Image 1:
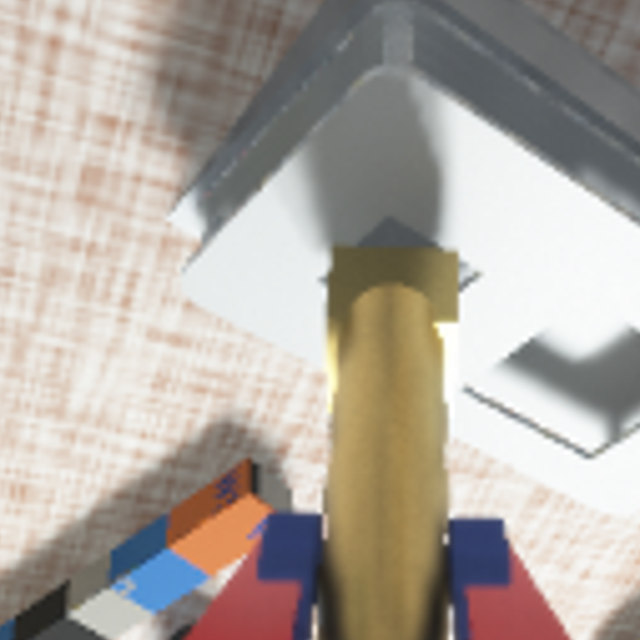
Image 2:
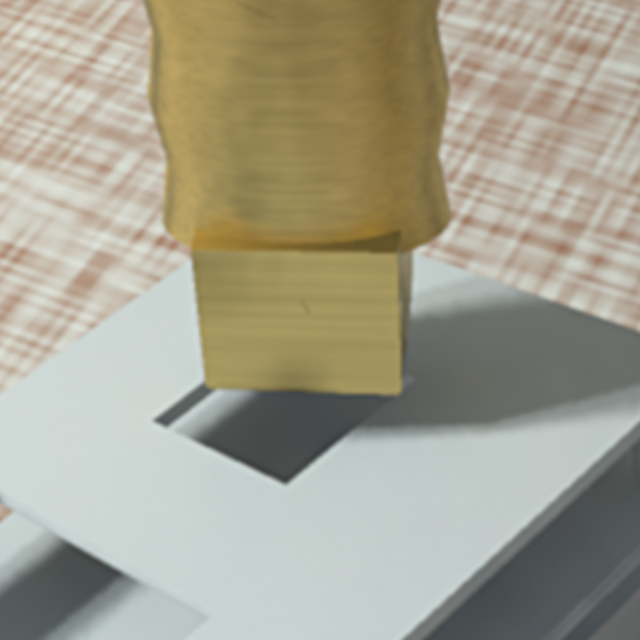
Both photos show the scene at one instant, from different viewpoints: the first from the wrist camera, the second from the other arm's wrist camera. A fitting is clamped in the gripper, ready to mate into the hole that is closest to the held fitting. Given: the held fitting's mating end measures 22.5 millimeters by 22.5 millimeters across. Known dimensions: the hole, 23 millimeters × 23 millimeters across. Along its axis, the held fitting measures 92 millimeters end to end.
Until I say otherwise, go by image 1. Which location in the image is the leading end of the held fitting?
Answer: (393, 292)

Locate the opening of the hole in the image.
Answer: (399, 277)

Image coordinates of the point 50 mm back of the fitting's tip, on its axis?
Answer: (386, 499)

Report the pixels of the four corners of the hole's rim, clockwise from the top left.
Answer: (316, 281), (388, 215), (484, 273), (410, 332)

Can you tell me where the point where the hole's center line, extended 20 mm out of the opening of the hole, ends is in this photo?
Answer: (393, 357)

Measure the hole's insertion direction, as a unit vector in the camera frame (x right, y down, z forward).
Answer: [0.05, -0.81, 0.59]

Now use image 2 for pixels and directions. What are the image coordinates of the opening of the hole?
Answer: (282, 400)

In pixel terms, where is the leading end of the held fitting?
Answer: (313, 333)

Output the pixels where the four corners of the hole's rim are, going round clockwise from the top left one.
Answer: (151, 420), (279, 323), (415, 379), (286, 485)

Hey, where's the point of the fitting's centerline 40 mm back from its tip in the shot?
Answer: (293, 39)

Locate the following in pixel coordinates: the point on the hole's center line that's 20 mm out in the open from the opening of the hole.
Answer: (251, 264)

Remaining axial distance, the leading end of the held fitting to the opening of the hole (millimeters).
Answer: 9.0 mm

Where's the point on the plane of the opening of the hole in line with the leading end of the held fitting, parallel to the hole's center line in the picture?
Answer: (325, 393)

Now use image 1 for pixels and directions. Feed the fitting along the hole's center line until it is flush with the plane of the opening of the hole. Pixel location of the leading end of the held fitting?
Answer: (396, 257)

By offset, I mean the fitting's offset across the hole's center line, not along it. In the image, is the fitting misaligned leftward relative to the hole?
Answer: Yes

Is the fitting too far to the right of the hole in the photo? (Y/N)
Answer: N

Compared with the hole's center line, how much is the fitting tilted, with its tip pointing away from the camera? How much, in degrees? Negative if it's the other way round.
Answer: 7

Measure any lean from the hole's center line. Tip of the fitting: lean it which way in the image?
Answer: Right

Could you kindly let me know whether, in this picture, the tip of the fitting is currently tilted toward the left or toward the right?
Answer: The tip is tilted toward the left.

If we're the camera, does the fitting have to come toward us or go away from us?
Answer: away from us

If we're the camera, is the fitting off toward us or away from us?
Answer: toward us
